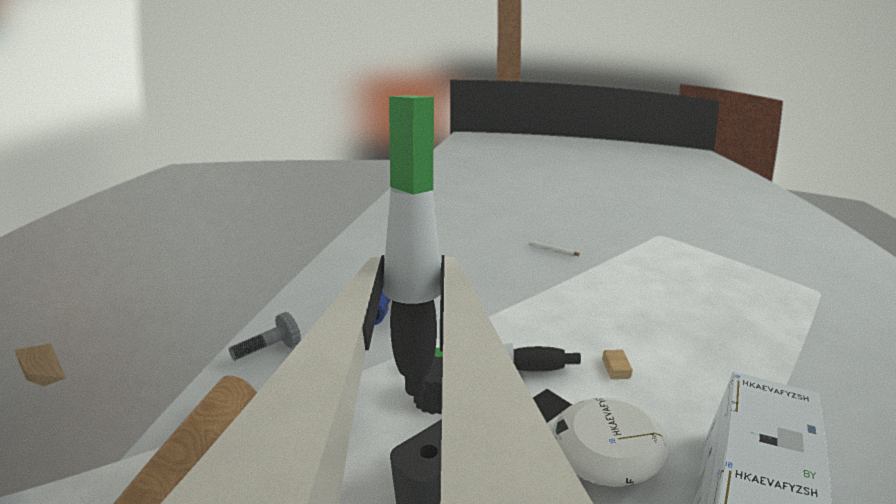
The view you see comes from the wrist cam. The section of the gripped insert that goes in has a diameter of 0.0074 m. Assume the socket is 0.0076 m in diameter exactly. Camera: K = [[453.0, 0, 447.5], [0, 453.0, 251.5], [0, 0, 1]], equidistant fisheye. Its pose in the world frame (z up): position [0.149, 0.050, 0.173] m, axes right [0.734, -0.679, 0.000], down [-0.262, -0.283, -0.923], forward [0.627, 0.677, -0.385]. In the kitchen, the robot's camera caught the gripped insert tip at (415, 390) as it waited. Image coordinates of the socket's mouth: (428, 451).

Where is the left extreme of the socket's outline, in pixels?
(419, 451)
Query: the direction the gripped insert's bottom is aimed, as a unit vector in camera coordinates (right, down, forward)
[-0.02, 0.92, 0.39]
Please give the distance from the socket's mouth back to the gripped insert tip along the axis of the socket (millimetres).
30 mm
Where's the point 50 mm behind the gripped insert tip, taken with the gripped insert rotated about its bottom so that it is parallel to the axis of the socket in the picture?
(409, 267)
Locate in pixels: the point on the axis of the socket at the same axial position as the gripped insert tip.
(426, 396)
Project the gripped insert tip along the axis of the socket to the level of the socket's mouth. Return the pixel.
(418, 445)
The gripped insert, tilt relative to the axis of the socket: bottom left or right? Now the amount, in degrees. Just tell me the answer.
left, 1°
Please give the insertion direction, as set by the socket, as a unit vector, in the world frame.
[0.00, 0.00, -1.00]
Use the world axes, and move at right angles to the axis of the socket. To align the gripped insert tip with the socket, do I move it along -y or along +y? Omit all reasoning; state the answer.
-y
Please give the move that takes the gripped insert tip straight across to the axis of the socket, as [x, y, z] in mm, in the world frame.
[0.8, -5.5, 0.0]
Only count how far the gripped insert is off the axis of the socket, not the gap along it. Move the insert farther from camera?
No
